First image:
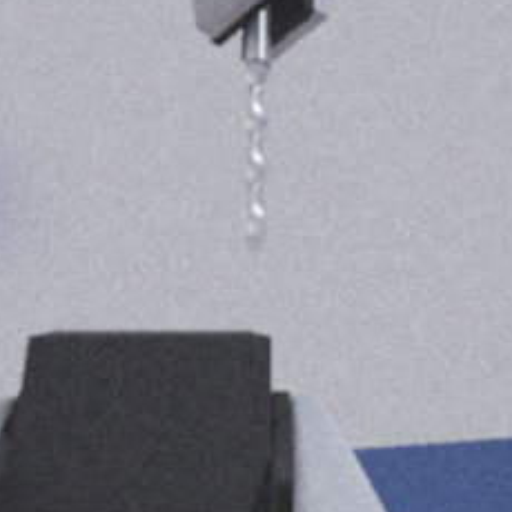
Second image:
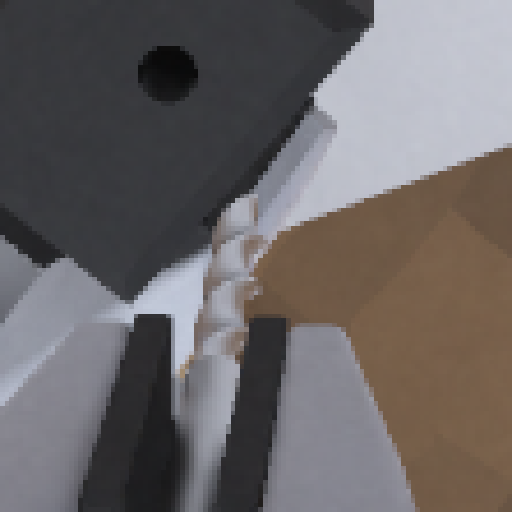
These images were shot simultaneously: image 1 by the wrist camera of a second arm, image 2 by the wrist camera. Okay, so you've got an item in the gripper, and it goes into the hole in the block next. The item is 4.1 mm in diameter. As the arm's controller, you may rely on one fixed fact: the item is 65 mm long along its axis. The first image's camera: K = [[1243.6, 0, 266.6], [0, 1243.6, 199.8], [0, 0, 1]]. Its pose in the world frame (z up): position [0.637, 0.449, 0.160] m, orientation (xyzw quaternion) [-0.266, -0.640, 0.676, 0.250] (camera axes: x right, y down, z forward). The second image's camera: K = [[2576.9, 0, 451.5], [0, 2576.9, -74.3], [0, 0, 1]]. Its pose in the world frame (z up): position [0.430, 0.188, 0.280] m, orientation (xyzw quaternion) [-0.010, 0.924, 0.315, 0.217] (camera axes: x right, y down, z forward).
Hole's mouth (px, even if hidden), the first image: (184, 405)
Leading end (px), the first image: (256, 243)
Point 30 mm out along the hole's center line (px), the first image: (194, 223)
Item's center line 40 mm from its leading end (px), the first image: (257, 52)
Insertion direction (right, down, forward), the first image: [0.00, 0.76, -0.65]
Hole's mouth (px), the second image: (167, 74)
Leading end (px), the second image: (243, 218)
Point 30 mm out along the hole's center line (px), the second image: (137, 167)
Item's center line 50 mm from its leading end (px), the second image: (201, 470)
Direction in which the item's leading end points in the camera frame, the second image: [-0.03, -0.17, 0.98]
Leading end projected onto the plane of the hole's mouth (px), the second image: (258, 127)
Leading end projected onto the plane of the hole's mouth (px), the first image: (255, 410)

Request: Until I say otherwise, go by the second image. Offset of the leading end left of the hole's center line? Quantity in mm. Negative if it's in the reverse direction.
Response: -7.7

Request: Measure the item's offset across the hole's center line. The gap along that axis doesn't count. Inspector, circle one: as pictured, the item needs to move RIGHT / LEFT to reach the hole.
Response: Left

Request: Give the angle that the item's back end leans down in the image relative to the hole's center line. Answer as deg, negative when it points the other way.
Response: 0

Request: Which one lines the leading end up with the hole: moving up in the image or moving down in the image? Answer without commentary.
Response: Up

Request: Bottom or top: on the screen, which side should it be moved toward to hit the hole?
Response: top
